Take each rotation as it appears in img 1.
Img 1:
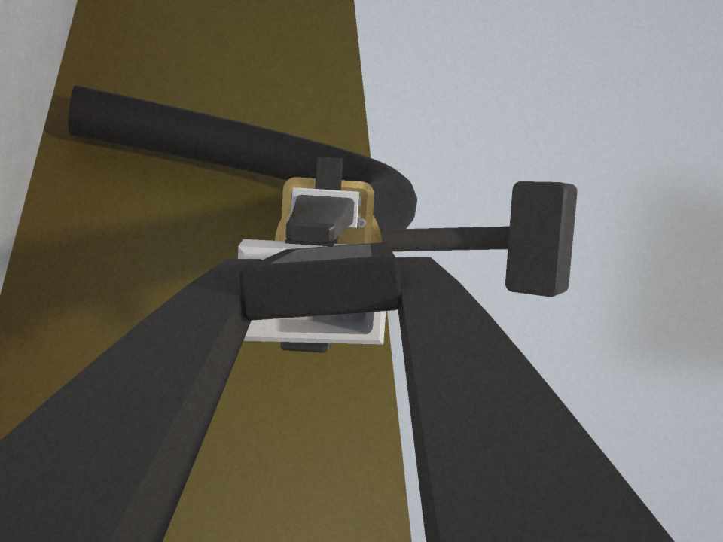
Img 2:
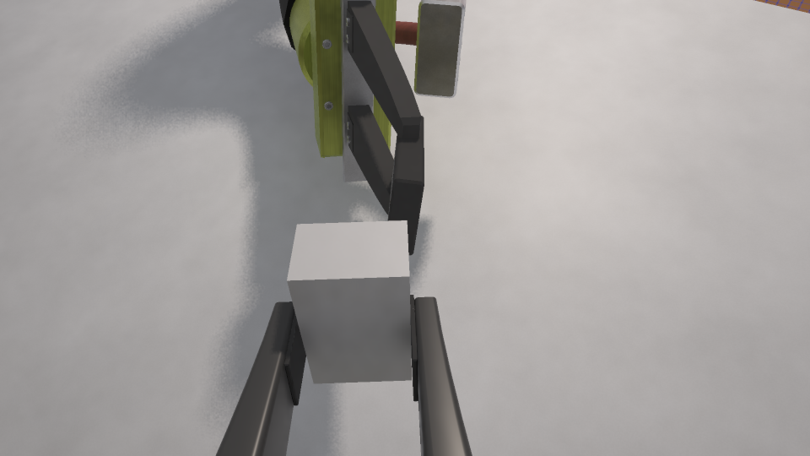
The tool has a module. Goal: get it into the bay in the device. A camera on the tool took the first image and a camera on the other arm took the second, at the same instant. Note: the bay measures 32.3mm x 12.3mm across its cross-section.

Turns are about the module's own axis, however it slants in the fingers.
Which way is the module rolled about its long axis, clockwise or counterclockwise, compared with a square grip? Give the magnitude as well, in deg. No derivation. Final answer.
3.5° counterclockwise
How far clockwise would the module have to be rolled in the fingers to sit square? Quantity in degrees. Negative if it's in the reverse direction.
3.5
